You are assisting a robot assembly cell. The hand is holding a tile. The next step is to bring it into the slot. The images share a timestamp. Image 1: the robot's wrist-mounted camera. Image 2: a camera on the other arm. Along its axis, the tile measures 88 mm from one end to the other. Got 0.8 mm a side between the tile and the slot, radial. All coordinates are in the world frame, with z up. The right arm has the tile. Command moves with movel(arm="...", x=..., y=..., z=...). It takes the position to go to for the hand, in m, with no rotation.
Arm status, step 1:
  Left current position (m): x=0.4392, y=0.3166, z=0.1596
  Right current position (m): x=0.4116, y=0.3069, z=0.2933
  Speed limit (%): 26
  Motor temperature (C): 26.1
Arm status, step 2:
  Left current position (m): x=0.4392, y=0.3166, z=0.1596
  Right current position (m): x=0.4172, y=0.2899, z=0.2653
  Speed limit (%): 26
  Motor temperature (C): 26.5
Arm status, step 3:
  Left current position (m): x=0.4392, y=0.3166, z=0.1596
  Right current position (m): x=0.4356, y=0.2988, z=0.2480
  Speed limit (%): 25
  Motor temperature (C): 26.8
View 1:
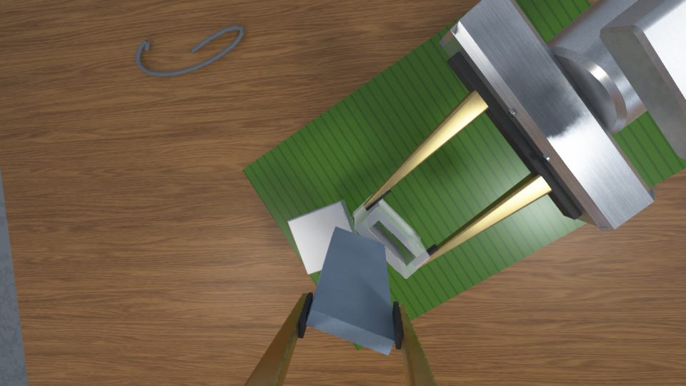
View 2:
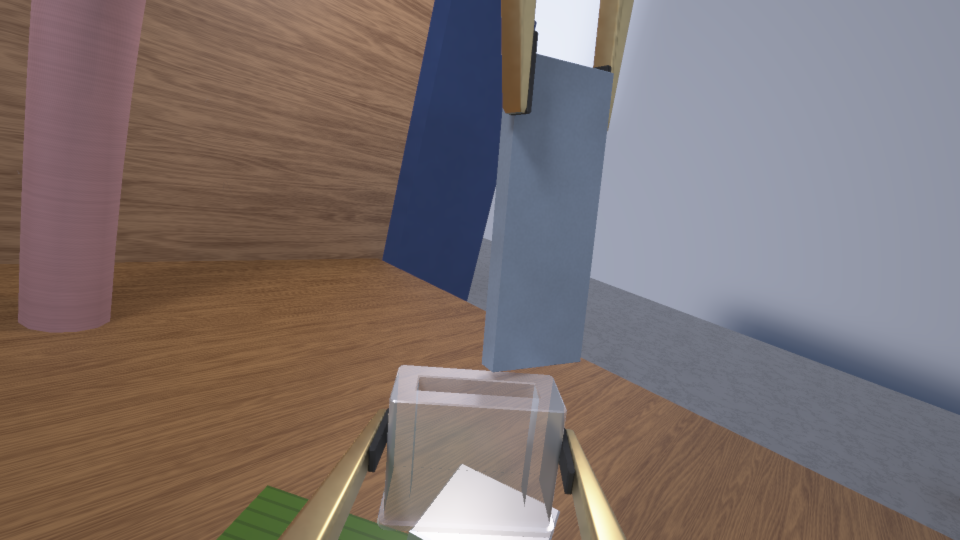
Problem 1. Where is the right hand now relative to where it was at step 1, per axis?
x=0.0240, y=-0.0081, z=-0.0453

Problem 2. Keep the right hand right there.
movel(arm="right", x=0.4356, y=0.2988, z=0.2480)
